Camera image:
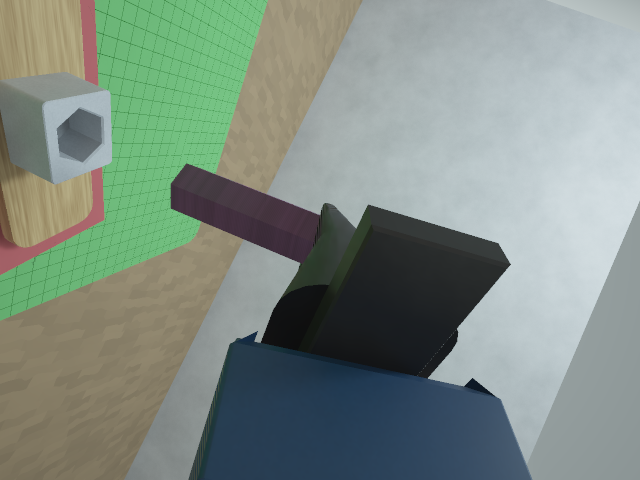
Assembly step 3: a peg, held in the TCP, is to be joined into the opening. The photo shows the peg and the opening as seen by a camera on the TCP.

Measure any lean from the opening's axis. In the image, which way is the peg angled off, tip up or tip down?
Tip down
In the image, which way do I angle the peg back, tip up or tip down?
Tip up
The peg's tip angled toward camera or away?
away
